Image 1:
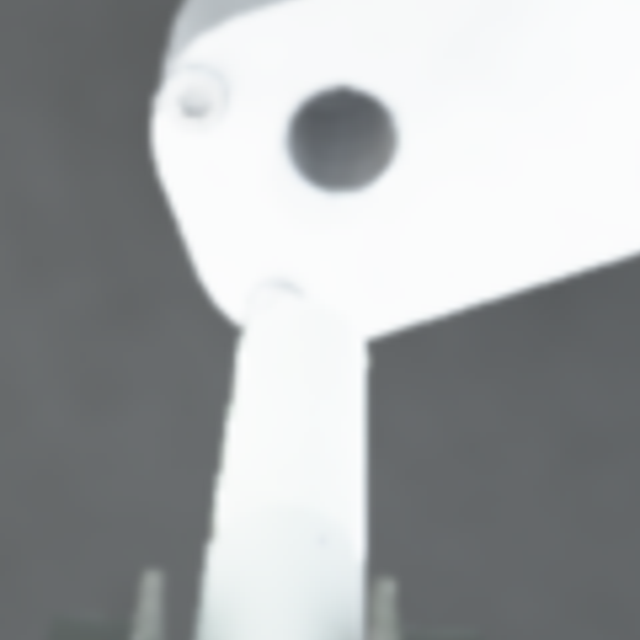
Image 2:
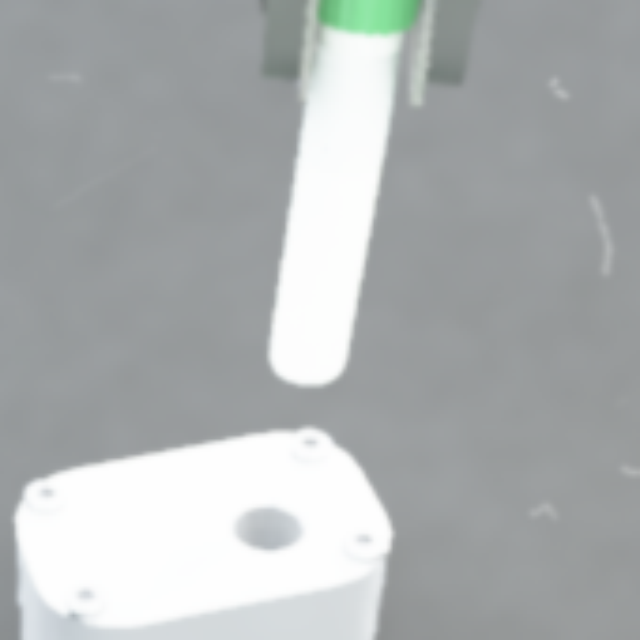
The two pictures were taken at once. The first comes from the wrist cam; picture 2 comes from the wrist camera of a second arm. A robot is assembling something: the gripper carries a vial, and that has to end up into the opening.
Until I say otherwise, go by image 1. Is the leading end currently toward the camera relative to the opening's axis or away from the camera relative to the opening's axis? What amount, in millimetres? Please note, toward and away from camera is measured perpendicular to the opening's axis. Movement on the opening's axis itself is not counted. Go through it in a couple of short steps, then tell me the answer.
Image 1: leading end at (303, 348), opening at (343, 143)
Image 2: leading end at (306, 364), opening at (267, 524)
Let g be the gap along the axis, d the offset away from image 1's camera, and s the offset to the right in image 1
s ≈ -4.9 mm
In image 1 it looks 16.4 mm out along the axis: 0.3 g + 0.95 d + 0.05 s = 16.4
In image 2 it looks 22.7 mm out along the axis: 0.74 g + 0.66 d - 0.1 s = 22.7
Solving: g = 20.0 mm, d = 11.2 mm
Final answer: Away, 11.2 mm

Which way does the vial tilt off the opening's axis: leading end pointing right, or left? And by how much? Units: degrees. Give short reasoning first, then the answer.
Leading end at (303, 348)
30 mm back along its center line: (286, 556)
If it were straight, that would be at (311, 535)
The difference has a component of 27.1 px left
At about 15.07 px/mm, that's 27.1 / 15.07 = 1.8 mm
Its rear end leans asin(1.8 / 30) = 3° that way, so its leading end points right
Final answer: Right, 3°

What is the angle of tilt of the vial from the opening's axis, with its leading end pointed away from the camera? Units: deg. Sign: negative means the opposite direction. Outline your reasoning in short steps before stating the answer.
If it were straight, the vial would be seen about 24° from end-on
It's seen about 27° from end-on
Its rear end leans 27 - 24 = 3° away from the camera, so its leading end points toward the camera
Final answer: -3
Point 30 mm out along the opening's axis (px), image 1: (358, 263)
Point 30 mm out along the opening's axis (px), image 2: (283, 355)
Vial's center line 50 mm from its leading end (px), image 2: (363, 15)
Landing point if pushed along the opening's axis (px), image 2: (294, 473)
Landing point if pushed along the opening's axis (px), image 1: (299, 260)
